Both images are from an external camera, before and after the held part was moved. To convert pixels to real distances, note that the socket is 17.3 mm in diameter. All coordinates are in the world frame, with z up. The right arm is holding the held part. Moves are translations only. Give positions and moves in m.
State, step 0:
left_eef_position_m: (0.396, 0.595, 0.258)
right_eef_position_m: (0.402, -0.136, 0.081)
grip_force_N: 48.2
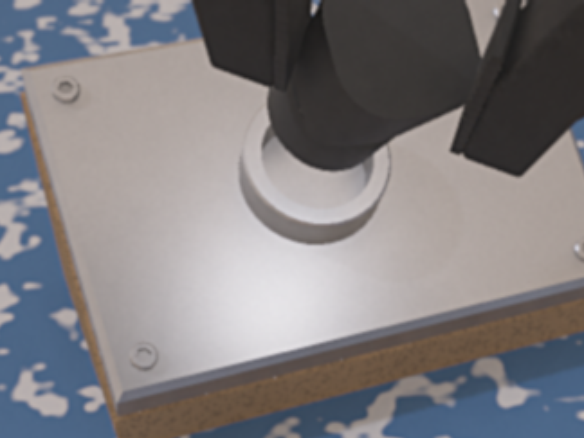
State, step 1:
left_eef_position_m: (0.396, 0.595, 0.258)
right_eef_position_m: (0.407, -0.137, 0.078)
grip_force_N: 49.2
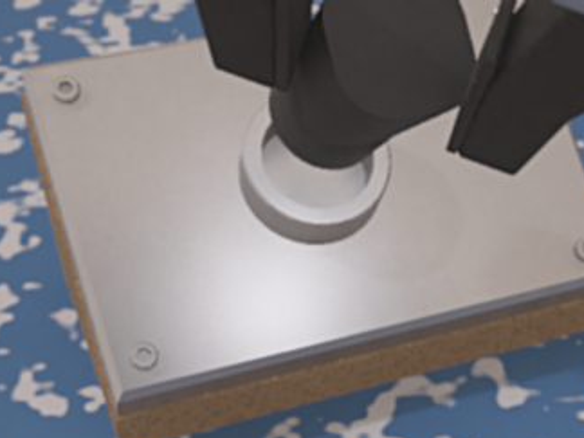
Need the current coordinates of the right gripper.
(0.407, -0.137, 0.078)
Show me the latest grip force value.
49.2 N
